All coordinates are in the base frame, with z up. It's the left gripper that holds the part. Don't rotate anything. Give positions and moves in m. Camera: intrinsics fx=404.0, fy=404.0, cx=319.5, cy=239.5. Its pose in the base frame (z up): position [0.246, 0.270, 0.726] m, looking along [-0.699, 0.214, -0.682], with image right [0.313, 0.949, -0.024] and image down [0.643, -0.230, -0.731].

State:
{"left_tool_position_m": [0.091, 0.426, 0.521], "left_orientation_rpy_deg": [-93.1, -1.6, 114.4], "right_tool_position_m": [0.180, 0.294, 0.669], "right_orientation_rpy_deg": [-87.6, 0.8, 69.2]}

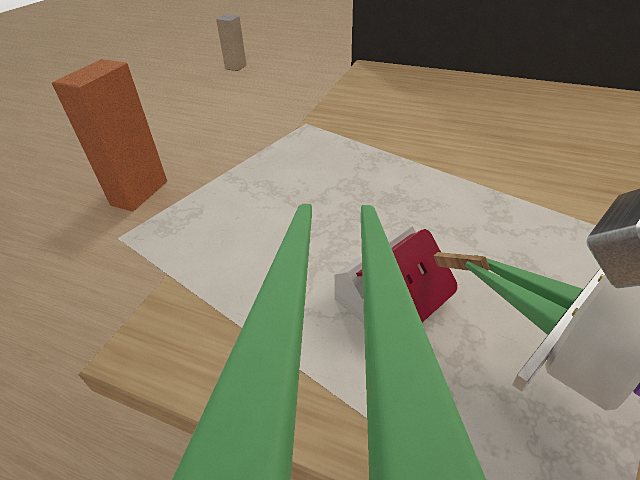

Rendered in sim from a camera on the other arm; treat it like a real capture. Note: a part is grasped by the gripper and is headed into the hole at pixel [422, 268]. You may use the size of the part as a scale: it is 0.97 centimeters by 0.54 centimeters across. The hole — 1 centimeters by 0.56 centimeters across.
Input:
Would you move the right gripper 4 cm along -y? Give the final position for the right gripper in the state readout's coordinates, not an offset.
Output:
[0.180, 0.254, 0.669]
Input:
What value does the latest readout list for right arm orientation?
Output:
[-87.6, 0.8, 69.2]
